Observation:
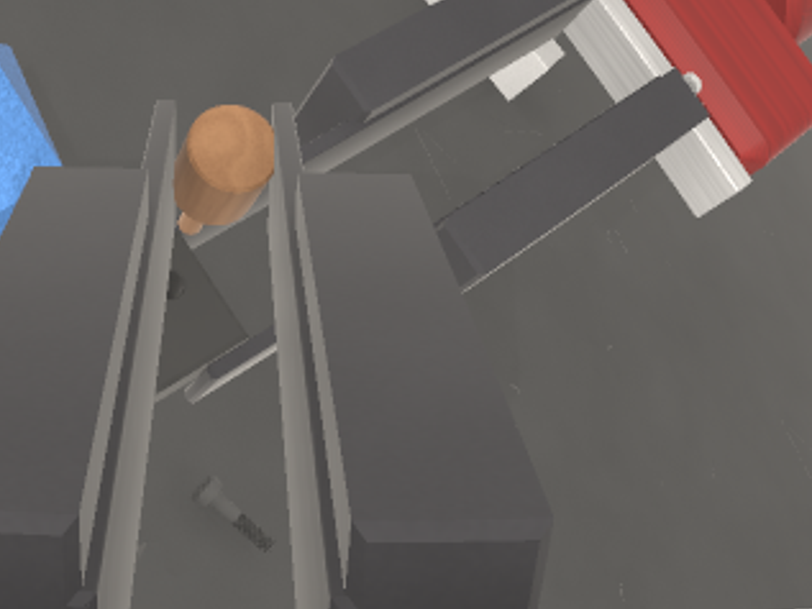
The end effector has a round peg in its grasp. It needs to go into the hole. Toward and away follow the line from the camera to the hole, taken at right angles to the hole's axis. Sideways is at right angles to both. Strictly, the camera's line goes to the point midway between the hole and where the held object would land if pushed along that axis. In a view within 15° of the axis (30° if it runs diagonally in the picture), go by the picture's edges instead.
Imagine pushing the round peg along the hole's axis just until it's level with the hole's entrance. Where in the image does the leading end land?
(183, 234)

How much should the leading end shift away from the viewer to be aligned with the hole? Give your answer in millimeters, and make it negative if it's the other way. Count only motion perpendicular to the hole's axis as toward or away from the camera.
-9.2

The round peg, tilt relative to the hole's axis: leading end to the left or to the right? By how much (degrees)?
0 degrees

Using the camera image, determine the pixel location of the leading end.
(190, 223)

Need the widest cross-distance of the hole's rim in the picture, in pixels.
31

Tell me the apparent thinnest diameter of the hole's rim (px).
29

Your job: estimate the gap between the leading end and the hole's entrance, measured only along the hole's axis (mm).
6.2

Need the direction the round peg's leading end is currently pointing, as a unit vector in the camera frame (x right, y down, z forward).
[-0.21, 0.35, 0.91]

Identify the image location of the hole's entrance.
(168, 283)

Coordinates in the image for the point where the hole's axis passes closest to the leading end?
(174, 273)

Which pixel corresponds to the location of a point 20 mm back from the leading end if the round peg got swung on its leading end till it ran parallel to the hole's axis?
(215, 181)

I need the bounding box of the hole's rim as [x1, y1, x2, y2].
[153, 269, 183, 298]
